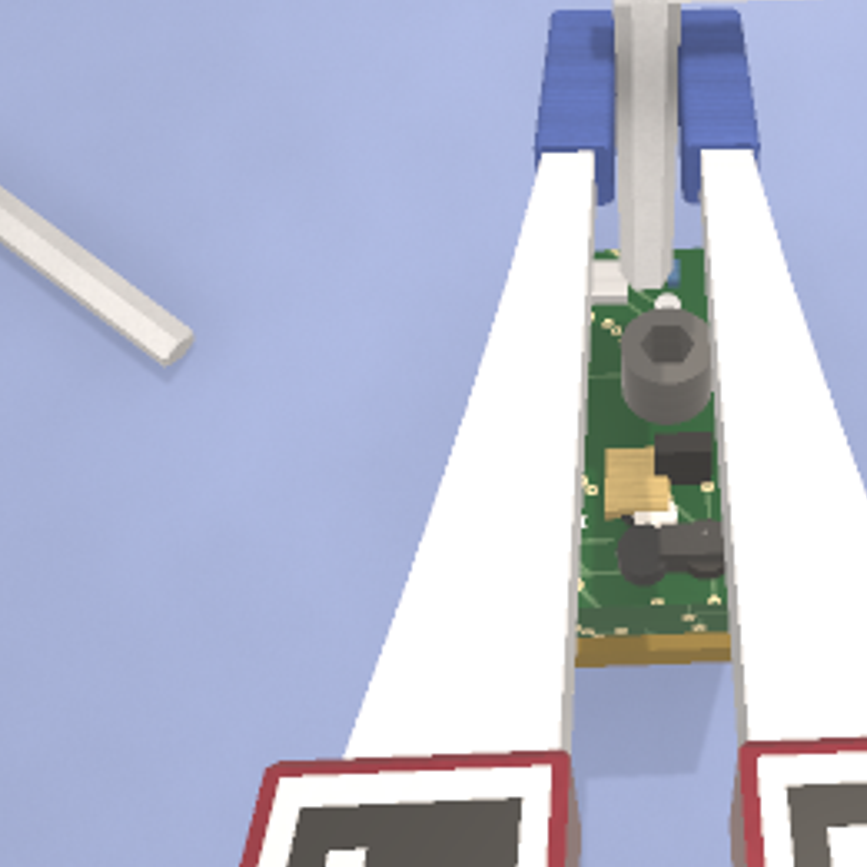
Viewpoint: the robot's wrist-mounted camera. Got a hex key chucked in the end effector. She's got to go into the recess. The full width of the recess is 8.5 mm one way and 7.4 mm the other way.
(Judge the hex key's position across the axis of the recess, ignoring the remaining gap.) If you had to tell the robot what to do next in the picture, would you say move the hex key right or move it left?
I'd say move it right.
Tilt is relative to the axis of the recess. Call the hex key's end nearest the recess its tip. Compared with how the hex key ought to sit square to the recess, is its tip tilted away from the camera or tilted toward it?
Away from the camera
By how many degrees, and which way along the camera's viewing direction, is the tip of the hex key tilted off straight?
6° away from the camera
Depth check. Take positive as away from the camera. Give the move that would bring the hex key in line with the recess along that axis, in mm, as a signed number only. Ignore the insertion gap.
-3.9
